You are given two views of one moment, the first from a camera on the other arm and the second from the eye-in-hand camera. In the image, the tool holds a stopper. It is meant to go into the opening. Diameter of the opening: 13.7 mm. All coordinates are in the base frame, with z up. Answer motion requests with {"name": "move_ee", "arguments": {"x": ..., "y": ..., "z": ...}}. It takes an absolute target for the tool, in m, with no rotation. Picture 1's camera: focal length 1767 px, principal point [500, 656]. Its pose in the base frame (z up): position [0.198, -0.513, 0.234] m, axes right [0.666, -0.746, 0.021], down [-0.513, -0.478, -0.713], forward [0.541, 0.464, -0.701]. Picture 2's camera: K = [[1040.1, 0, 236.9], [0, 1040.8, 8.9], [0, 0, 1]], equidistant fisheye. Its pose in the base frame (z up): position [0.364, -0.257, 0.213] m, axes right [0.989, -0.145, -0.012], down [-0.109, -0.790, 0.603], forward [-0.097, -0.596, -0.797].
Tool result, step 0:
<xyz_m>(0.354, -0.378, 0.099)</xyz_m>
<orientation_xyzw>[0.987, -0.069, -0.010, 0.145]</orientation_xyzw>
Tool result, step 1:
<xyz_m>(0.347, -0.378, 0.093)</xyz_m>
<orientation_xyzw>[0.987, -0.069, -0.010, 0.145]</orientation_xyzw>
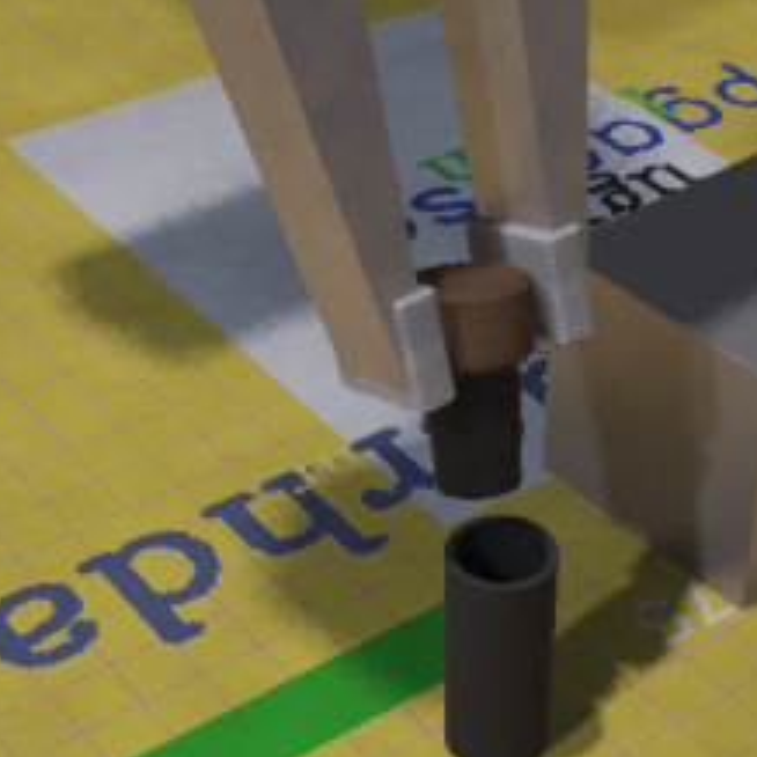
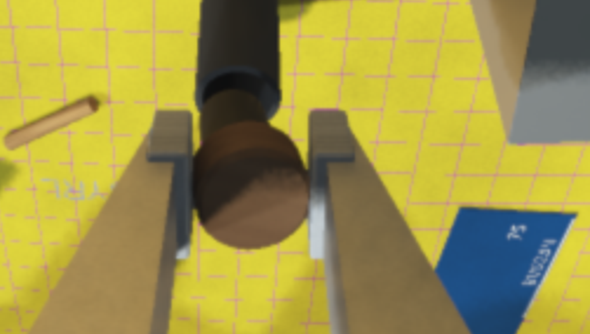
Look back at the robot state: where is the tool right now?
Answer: (0.347, -0.378, 0.093)
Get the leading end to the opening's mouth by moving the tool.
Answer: {"name": "move_ee", "arguments": {"x": 0.347, "y": -0.382, "z": 0.083}}
